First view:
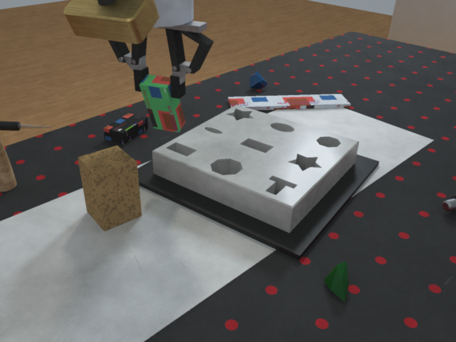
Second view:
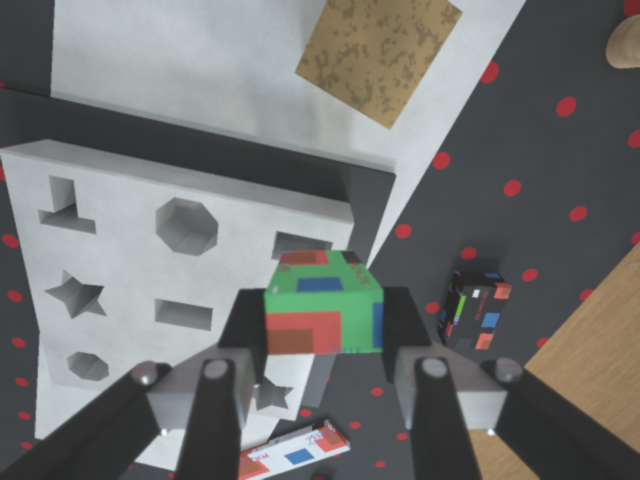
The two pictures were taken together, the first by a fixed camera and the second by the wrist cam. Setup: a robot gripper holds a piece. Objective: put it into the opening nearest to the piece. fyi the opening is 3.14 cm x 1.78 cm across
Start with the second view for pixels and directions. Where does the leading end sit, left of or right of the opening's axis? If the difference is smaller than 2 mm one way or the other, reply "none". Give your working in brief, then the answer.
Leading end at (318, 269), opening at (301, 250)
Gap along the axis ≈ 30.6 mm
Pushed straight in, it lands at (318, 238)
Its miss has a component of 16.3 px right
Scale that way ≈ 1.84 px/mm
Offset = 16.3 / 1.84 = 8.9 mm
Answer: right

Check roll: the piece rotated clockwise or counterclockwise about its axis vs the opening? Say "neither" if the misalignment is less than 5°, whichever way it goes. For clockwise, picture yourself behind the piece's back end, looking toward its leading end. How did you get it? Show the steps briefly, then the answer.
Across its leading end, its midline runs from (285, 270) to (351, 268)
Matched to the opening, that would run from (286, 262) to (350, 275)
So it's rolled about 14° counterclockwise
Answer: counterclockwise

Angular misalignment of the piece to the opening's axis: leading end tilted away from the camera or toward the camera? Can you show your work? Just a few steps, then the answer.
If it were straight, the piece would be seen about 32° from end-on
It's seen about 14° from end-on
Its back end leans 32 - 14 = 18° toward the camera, so its leading end points away from the camera
Answer: away

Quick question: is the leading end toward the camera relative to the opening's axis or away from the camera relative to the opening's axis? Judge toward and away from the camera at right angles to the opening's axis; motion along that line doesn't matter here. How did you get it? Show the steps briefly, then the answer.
The second view: leading end at (318, 269), opening at (301, 250)
The first view: leading end at (169, 125), opening at (181, 149)
Let g be the gap along the axis, d the offset away from the second view's camera, and s the offset to the right in the second view
s ≈ 8.9 mm
In the second view it looks 7.4 mm out along the axis: 0.48 g + 0.87 d - 0.05 s = 7.4
In the first view it looks 25.8 mm out along the axis: 0.88 g + 0.4 d + 0.26 s = 25.8
Solving: g = 30.2 mm, d = -7.6 mm
Answer: toward

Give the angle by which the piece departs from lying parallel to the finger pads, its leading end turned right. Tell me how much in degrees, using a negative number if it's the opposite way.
-2
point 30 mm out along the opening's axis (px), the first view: (180, 124)
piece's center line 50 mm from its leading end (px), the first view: (158, 88)
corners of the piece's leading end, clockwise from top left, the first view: (160, 118), (185, 122), (178, 132), (154, 128)
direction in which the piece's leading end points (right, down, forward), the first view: [0.13, 0.67, 0.73]
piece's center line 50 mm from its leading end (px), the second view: (323, 310)
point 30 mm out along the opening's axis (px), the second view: (298, 282)
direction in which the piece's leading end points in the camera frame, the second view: [-0.02, -0.13, 0.99]
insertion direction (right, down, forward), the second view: [0.01, -0.43, 0.90]
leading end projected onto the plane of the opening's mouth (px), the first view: (170, 150)

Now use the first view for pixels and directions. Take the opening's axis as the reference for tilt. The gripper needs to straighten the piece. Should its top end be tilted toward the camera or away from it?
away

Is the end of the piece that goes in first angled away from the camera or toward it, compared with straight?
away

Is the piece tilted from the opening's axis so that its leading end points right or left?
right

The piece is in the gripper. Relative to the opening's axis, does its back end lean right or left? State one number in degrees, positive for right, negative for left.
-10
